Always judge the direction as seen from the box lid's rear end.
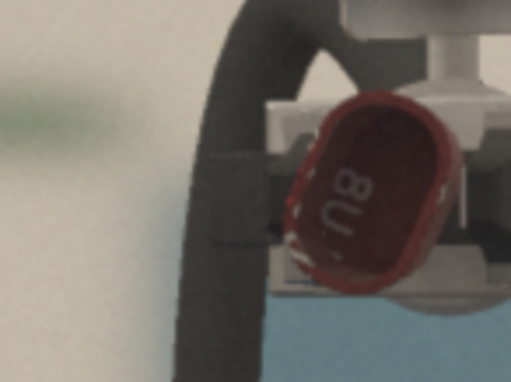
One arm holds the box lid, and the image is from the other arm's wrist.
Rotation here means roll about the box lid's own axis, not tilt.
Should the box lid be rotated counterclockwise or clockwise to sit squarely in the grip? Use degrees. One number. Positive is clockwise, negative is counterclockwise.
24
